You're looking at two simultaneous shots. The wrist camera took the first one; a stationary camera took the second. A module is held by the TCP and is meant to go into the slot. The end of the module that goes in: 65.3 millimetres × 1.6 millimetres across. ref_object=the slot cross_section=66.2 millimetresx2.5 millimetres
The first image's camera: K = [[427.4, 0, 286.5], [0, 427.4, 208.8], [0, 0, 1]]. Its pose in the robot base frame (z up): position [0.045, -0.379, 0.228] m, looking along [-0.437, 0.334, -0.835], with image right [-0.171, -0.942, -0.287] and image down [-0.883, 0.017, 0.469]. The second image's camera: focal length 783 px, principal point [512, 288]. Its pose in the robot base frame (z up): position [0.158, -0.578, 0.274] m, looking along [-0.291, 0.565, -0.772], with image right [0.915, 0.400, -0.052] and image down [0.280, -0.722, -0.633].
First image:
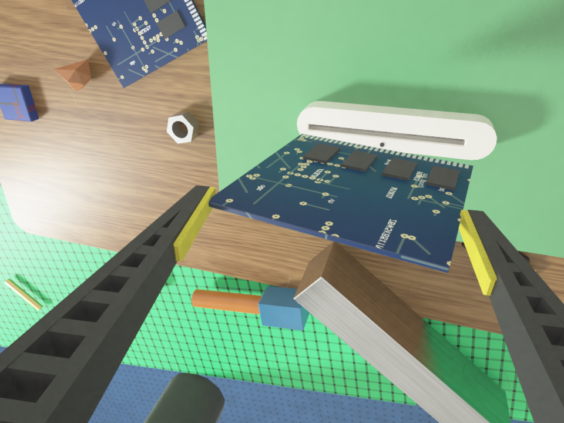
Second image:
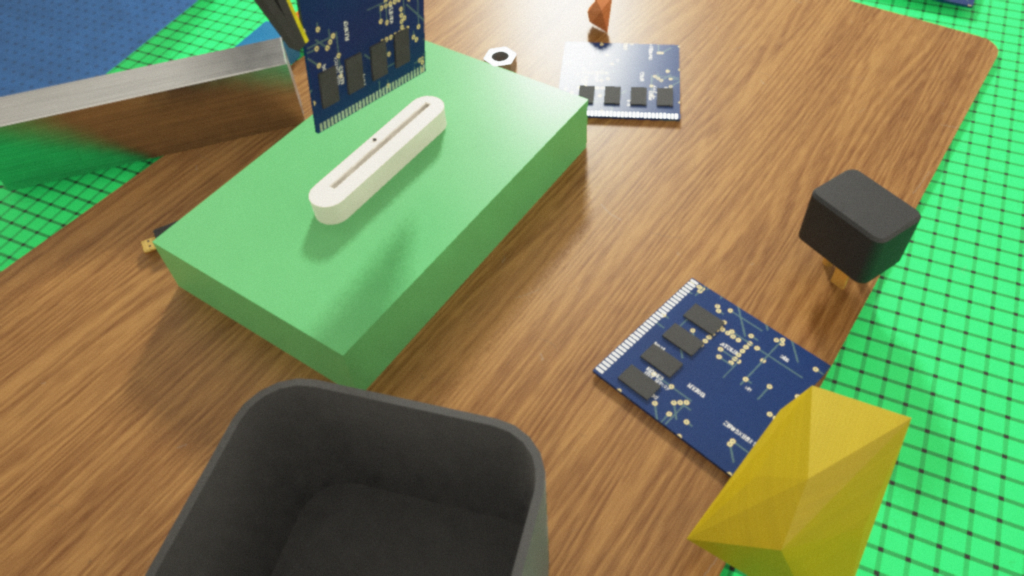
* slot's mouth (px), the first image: [383, 134]
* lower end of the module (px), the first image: [381, 150]
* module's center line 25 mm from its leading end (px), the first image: [362, 173]
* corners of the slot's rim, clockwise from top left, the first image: [309, 124], [464, 139], [463, 145], [309, 129]
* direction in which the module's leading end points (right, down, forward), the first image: [0.43, -0.42, 0.80]
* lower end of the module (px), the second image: [373, 100]
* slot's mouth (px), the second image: [382, 143]
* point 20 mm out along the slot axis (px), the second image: [373, 107]
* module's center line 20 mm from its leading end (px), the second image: [370, 56]
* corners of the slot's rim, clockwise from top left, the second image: [330, 185], [425, 102], [429, 104], [334, 187]
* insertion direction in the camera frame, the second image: [0.05, 0.63, 0.77]
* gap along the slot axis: 25.3 mm
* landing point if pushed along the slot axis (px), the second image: [384, 147]
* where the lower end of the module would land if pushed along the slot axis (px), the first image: [387, 129]
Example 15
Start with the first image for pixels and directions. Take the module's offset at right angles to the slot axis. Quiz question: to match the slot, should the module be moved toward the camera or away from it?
Away from it
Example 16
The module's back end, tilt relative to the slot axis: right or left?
left
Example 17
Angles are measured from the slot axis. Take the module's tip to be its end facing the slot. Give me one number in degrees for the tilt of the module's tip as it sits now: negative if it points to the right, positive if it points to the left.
-9°
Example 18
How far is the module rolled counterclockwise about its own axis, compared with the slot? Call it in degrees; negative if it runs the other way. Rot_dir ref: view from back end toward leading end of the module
-1
